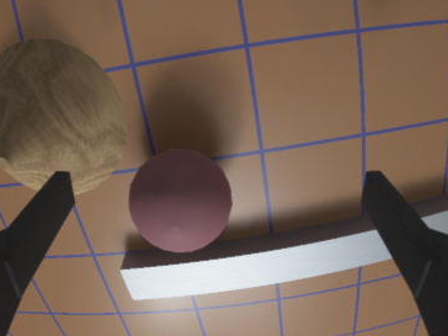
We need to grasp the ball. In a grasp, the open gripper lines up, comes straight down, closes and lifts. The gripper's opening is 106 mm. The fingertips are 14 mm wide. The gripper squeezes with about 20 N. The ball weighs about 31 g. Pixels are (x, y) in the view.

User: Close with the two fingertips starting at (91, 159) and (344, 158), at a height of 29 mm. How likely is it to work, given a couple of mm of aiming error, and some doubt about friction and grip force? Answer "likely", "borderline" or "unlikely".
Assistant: unlikely
